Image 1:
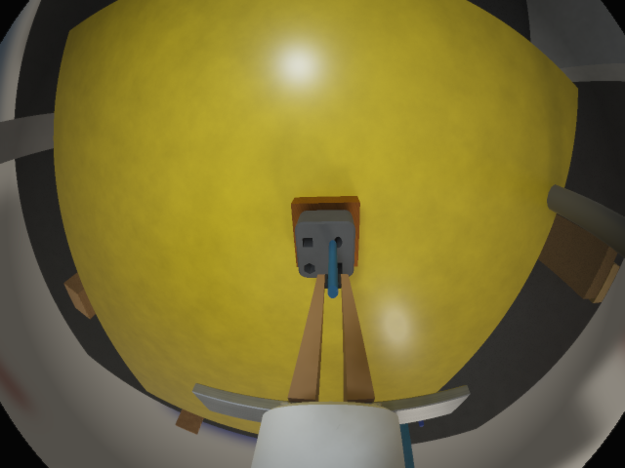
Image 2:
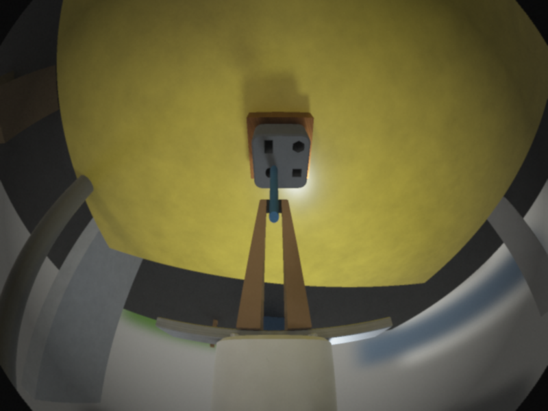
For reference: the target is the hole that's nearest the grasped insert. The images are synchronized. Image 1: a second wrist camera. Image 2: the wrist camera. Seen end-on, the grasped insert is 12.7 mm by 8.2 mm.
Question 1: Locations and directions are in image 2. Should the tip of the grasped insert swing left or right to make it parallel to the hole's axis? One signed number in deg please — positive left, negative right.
0.0
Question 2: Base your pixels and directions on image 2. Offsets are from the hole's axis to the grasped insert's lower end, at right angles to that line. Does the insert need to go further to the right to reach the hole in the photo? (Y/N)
N
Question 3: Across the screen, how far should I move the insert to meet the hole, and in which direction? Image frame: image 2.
5.4 mm to the left
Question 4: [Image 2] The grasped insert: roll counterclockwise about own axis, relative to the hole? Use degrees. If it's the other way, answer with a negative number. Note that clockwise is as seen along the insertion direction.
-0.4
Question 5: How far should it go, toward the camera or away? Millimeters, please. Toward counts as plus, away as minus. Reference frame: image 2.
-3.7 mm
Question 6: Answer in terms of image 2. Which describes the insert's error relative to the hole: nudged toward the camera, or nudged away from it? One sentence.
It's nudged toward the camera.
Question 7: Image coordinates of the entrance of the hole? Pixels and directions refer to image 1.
(338, 242)
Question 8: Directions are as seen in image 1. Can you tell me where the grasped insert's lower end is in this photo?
(332, 245)
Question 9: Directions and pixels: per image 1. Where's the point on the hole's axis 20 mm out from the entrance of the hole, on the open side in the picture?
(338, 251)
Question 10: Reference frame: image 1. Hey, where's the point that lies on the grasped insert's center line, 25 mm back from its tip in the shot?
(332, 257)
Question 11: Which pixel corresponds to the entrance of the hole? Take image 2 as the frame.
(269, 172)
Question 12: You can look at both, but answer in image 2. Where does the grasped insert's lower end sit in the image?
(274, 170)
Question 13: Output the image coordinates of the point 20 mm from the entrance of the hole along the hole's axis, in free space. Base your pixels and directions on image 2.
(268, 182)
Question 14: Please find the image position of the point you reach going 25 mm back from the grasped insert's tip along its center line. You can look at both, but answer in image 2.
(274, 182)
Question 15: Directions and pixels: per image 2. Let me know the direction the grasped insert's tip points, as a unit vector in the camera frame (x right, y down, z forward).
[0.00, -0.64, 0.77]
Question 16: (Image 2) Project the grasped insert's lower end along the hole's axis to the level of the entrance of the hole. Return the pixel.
(274, 170)
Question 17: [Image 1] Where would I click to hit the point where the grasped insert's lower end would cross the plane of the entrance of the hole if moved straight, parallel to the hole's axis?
(332, 245)
